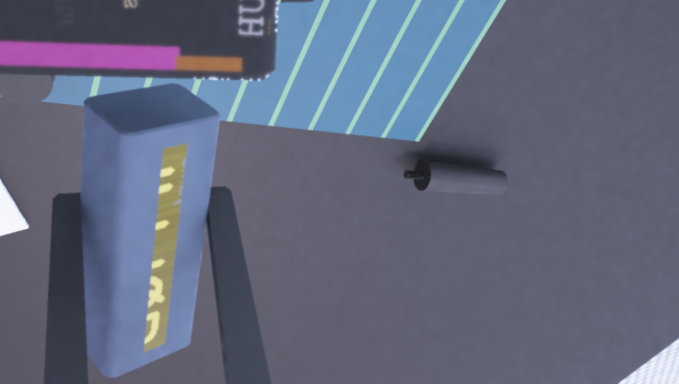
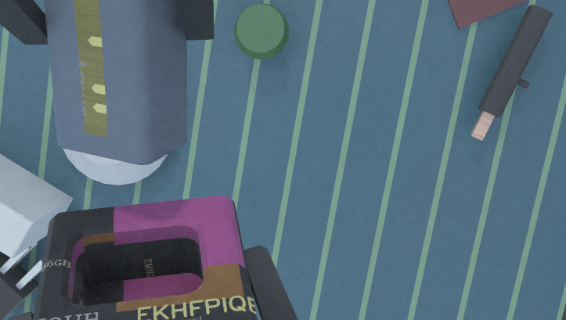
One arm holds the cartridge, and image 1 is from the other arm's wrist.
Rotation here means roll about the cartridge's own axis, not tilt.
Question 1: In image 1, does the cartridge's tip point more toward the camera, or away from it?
Toward
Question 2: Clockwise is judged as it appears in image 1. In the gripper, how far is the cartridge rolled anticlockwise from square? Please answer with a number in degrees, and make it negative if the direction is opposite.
+26
